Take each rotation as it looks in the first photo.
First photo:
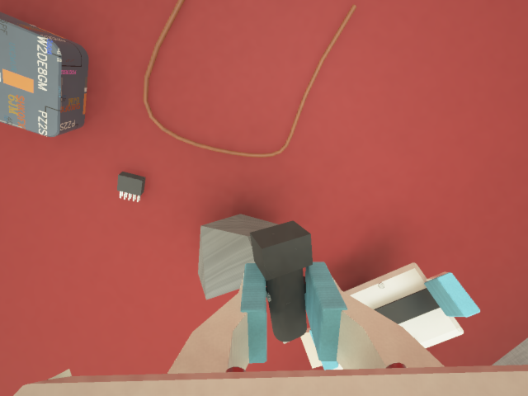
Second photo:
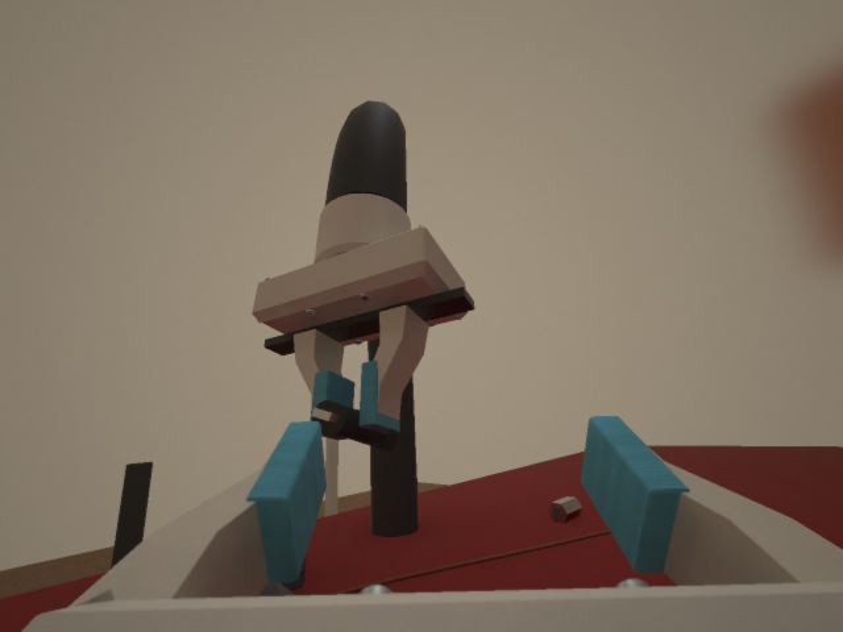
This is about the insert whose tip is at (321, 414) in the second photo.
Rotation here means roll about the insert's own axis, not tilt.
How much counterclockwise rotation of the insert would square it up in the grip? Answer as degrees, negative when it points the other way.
-19.4

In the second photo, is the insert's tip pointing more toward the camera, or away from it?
Toward

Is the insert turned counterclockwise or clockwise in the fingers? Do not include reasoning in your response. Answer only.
Counterclockwise

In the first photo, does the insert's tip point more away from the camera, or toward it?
Away
